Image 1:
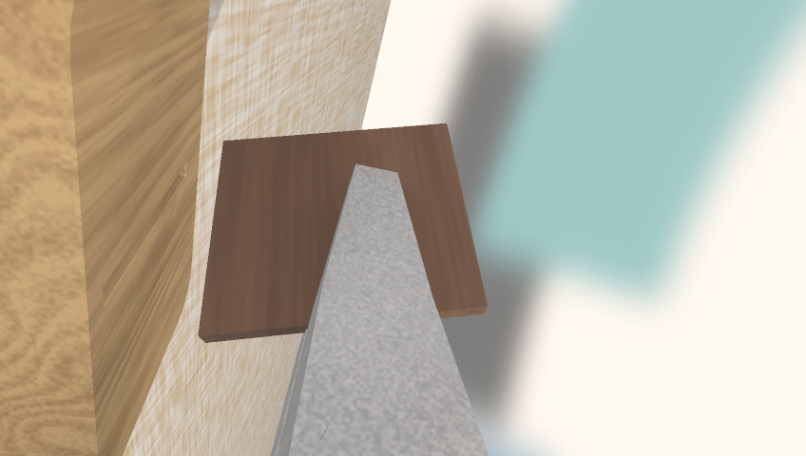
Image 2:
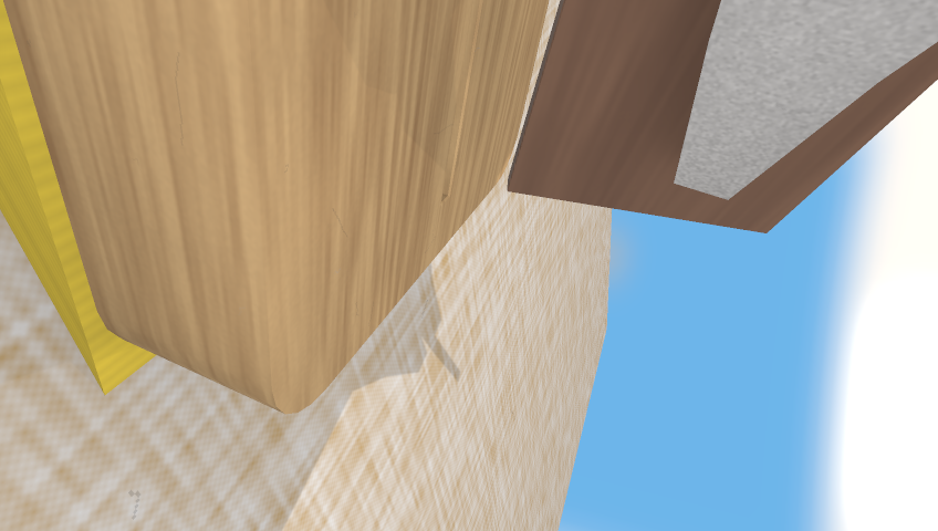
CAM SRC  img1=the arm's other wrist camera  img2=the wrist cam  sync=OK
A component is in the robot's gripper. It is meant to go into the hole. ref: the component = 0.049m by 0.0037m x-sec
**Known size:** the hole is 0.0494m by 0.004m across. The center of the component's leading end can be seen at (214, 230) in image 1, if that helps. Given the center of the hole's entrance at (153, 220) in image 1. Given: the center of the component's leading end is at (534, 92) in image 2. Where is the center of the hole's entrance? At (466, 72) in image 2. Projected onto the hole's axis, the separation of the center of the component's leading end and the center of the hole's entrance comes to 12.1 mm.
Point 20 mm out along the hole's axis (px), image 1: (252, 236)
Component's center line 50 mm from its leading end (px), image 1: (444, 209)
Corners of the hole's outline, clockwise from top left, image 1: (186, 162), (185, 176), (104, 306), (103, 287)
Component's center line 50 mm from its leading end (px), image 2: (826, 142)
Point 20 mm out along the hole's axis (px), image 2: (581, 105)
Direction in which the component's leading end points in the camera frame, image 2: [-0.99, -0.15, -0.05]
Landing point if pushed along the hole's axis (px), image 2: (466, 72)
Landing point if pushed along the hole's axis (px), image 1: (153, 220)

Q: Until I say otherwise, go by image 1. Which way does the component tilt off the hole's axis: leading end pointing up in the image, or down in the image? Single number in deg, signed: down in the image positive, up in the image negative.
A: 15

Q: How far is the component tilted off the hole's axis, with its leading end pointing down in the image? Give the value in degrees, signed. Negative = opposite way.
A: 15

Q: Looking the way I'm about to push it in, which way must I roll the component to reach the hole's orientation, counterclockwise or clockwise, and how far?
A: Clockwise, 25°.

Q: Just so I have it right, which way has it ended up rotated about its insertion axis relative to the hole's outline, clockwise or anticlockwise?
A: Anticlockwise

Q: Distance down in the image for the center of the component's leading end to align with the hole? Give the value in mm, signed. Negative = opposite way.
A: 0.0

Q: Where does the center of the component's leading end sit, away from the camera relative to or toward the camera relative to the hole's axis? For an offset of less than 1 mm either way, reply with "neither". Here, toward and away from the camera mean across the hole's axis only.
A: neither

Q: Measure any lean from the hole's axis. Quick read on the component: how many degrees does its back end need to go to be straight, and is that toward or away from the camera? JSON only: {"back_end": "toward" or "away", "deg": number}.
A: {"back_end": "away", "deg": 11}

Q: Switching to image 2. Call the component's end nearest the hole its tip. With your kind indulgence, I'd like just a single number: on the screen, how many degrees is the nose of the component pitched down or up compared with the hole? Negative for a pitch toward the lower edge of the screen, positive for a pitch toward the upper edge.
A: -6°

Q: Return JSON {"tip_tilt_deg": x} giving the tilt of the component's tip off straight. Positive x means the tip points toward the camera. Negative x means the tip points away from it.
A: {"tip_tilt_deg": 18}
